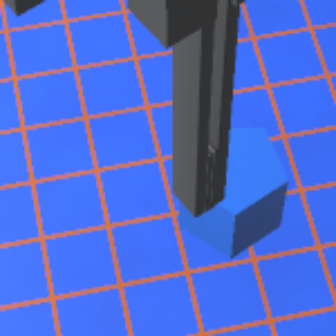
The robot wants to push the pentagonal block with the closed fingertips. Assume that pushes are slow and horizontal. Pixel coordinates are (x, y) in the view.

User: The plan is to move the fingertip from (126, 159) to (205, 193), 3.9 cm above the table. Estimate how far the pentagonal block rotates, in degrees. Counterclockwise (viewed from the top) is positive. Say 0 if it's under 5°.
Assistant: 28
